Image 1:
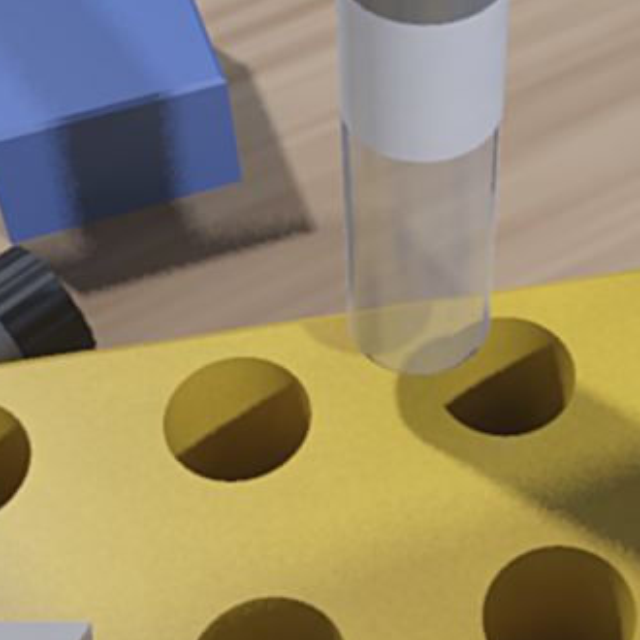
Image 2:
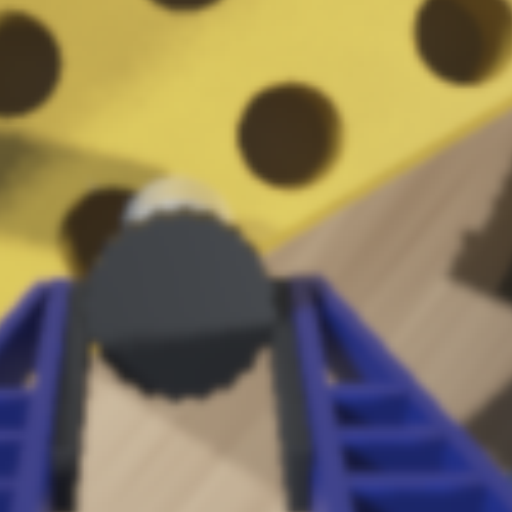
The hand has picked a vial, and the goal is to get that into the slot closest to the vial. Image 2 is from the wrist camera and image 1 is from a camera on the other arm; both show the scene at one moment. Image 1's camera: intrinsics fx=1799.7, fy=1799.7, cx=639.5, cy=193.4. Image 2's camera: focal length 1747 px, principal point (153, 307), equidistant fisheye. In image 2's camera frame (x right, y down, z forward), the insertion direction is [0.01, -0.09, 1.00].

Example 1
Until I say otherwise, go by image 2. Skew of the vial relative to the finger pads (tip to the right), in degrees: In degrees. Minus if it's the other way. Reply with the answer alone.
0.0
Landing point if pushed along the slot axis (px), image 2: (178, 228)
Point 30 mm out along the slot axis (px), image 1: (510, 219)
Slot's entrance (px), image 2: (112, 241)
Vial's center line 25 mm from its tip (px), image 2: (179, 252)
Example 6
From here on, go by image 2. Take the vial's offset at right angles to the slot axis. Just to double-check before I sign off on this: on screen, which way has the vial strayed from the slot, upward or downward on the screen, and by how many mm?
Upward, 1.8 mm
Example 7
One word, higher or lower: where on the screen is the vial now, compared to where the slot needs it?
higher
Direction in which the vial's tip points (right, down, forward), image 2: [0.01, -0.15, 0.99]
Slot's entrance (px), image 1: (505, 375)
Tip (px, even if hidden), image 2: (179, 231)
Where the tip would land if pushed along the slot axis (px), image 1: (420, 363)
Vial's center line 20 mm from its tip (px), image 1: (420, 206)
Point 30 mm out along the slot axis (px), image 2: (105, 252)
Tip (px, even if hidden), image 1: (419, 323)
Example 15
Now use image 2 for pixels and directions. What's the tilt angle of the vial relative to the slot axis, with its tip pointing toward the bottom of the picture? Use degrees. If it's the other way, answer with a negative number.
-3.8
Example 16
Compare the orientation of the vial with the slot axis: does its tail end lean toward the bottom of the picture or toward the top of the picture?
Down
